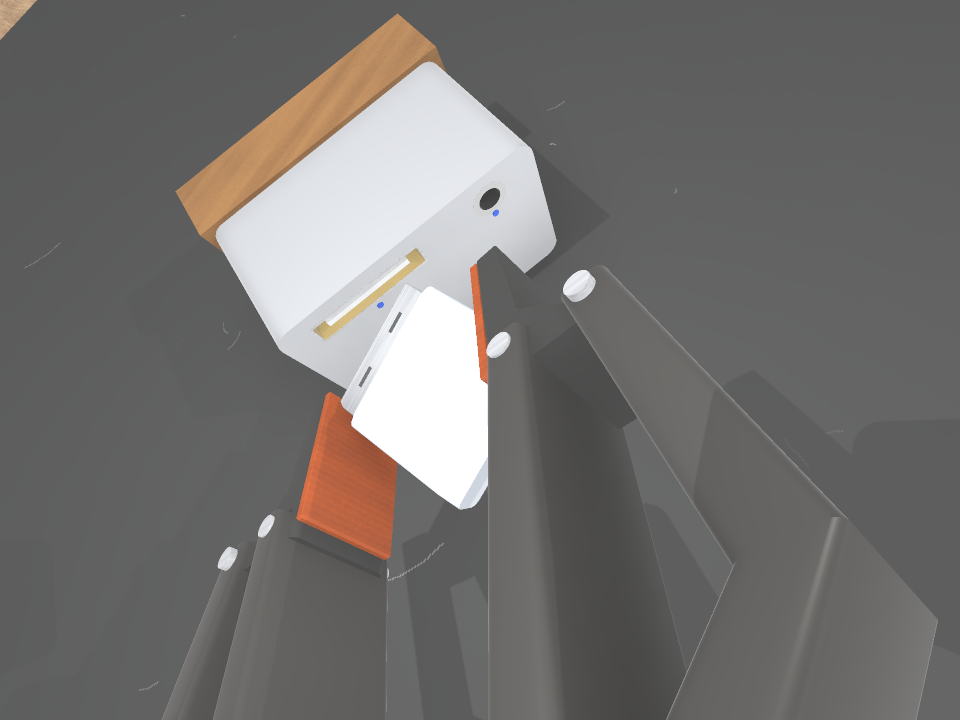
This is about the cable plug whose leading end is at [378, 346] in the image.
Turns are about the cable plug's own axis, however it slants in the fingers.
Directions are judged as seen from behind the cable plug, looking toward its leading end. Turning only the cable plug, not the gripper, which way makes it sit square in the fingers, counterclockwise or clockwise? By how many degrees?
counterclockwise, 10 degrees
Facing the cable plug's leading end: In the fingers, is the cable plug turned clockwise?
no
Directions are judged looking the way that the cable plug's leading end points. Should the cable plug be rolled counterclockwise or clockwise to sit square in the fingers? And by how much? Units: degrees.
counterclockwise, 10 degrees
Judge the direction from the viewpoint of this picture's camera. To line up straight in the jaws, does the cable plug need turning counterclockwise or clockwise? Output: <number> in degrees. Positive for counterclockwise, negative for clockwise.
10
